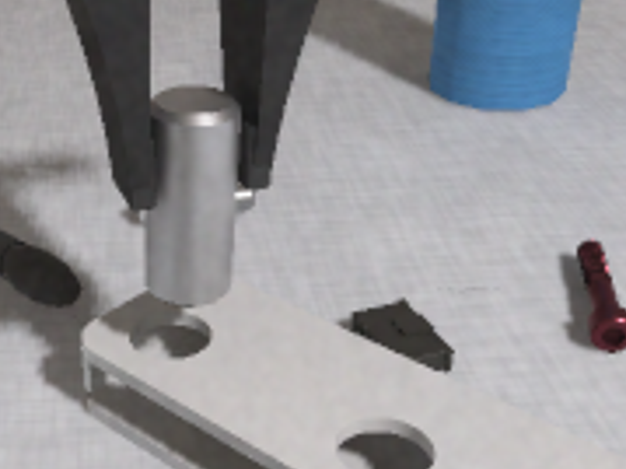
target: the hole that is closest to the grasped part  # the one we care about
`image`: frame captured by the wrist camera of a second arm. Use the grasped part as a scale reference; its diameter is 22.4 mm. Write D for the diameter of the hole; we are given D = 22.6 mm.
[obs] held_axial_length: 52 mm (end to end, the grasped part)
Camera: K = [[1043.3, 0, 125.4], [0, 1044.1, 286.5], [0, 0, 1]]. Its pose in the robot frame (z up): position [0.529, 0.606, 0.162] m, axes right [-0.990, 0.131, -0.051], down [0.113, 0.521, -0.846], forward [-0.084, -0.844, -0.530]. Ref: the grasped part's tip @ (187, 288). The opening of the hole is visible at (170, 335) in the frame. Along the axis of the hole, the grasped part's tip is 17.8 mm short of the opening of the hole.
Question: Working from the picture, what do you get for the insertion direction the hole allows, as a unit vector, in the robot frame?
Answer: [0.00, 0.00, -1.00]
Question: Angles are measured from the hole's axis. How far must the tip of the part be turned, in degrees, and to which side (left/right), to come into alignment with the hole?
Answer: 3 degrees, right
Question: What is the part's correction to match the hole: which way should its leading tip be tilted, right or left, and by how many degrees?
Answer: Right, 3 degrees
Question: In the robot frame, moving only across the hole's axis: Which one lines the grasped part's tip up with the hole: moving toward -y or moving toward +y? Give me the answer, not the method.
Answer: -y
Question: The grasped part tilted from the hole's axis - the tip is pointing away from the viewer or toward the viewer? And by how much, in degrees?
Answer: toward, 1°
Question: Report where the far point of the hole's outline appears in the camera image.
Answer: (170, 312)
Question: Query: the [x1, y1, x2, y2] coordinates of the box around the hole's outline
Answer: [129, 312, 211, 359]
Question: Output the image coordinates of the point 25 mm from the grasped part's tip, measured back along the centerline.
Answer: (190, 201)
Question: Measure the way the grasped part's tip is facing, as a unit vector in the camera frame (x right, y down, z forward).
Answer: [0.00, 0.85, 0.52]
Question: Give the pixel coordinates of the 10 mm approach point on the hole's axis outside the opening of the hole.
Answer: (169, 304)
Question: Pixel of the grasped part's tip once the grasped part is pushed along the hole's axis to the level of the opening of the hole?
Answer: (189, 344)
